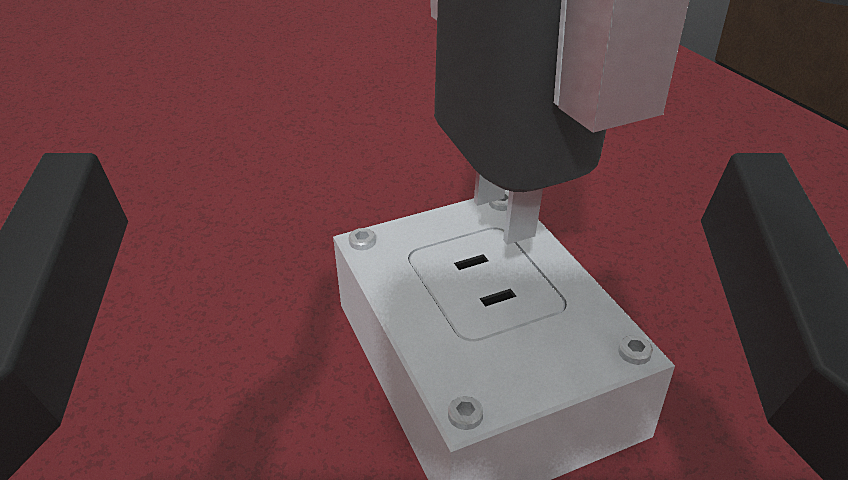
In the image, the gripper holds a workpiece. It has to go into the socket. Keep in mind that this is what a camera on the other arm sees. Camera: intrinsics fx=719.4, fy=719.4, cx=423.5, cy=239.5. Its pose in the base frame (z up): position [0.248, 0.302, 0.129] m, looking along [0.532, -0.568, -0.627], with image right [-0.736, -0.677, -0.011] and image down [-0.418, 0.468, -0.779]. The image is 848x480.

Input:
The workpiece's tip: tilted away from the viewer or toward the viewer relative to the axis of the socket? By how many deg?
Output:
3.3° away

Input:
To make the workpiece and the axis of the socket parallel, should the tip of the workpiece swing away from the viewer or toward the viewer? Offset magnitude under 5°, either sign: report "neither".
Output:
neither

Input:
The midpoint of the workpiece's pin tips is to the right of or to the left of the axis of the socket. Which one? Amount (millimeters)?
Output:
3.2 mm right

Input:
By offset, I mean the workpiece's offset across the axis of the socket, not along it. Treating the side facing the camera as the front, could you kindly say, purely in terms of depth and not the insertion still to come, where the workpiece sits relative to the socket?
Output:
In front of it

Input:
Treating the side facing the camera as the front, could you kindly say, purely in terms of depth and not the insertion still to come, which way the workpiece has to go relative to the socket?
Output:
Toward the back

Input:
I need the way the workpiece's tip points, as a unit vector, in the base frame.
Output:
[0.06, -0.03, -1.00]

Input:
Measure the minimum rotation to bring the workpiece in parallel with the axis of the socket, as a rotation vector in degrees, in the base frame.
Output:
[1, 4, 0]

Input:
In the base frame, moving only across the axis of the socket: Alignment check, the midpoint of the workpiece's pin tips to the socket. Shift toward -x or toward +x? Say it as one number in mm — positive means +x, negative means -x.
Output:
3.9

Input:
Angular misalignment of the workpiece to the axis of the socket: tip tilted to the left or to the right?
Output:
Left

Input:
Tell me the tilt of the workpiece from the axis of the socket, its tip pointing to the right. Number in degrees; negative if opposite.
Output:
-2.0

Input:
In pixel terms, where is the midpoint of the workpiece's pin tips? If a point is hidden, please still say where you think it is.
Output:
[503, 219]

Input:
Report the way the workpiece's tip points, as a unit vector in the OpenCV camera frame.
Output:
[-0.02, 0.74, 0.67]

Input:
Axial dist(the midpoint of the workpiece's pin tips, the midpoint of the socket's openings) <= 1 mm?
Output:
No

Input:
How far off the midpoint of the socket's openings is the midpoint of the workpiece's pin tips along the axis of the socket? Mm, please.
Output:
18.3 mm

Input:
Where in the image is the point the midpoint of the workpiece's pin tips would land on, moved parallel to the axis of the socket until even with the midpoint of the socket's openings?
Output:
[498, 287]

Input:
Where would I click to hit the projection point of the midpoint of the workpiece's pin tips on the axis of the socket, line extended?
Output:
[488, 212]

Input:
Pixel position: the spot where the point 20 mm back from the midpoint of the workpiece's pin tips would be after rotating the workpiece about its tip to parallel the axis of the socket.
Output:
[509, 132]
